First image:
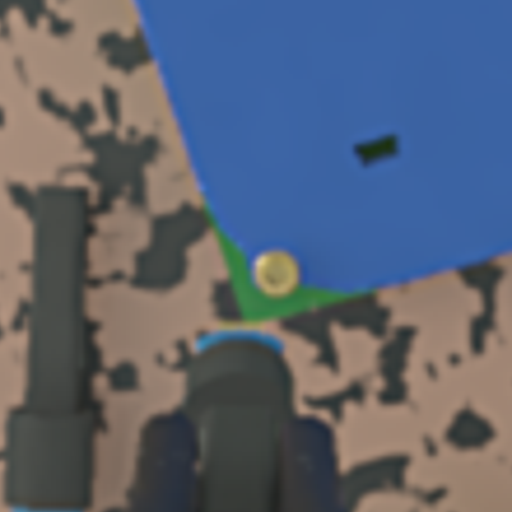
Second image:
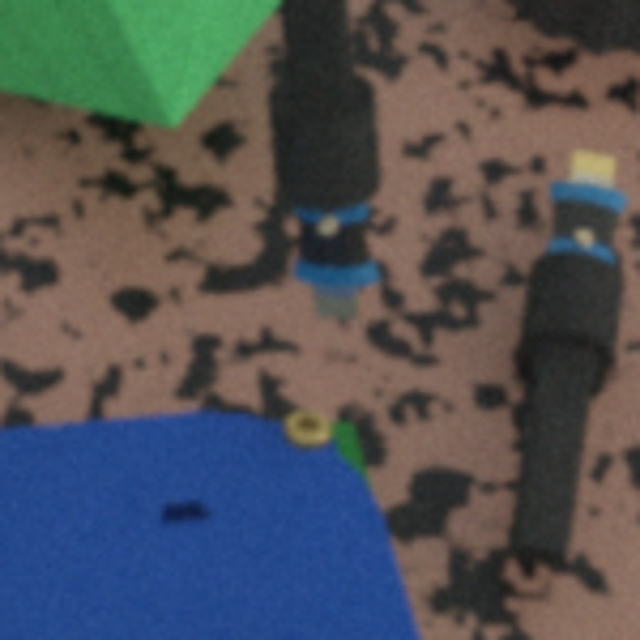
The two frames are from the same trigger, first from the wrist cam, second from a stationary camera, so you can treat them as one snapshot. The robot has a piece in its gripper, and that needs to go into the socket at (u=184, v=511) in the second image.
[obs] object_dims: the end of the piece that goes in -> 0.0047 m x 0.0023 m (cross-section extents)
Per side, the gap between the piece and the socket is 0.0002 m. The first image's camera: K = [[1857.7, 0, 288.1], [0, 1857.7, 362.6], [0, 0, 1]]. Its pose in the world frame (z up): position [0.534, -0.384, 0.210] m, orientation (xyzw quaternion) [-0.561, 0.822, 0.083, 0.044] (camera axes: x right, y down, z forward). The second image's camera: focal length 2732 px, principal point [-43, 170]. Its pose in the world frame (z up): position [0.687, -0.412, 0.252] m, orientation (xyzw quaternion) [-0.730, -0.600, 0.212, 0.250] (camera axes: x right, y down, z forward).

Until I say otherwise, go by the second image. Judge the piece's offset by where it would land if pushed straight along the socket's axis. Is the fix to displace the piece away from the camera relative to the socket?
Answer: No

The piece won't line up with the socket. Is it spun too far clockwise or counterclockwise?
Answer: It's spun 20° too far clockwise.

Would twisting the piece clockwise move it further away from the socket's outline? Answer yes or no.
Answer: Yes

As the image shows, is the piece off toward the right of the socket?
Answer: Yes

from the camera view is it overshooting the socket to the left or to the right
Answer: to the right

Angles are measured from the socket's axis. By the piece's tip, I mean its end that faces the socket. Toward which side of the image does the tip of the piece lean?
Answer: Right
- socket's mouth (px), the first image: [377, 150]
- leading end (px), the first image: [240, 333]
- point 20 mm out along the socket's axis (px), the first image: [368, 193]
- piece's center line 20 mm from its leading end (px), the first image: [239, 394]
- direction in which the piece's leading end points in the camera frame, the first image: [-0.02, -0.30, 0.95]
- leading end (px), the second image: [338, 311]
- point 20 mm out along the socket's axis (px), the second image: [188, 367]
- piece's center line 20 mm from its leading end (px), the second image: [326, 158]
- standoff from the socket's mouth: 15.7 mm
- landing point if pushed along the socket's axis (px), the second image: [331, 422]
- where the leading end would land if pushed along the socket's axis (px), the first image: [257, 291]
